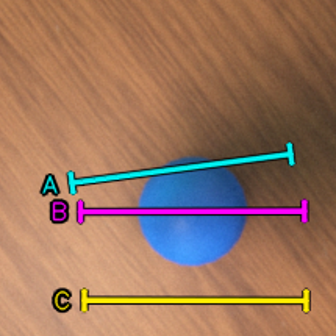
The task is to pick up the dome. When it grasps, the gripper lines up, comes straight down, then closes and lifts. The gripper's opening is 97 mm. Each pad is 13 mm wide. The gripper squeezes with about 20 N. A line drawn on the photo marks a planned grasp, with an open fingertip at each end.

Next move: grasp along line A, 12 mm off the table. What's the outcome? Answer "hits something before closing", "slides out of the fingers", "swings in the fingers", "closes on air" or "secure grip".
slides out of the fingers
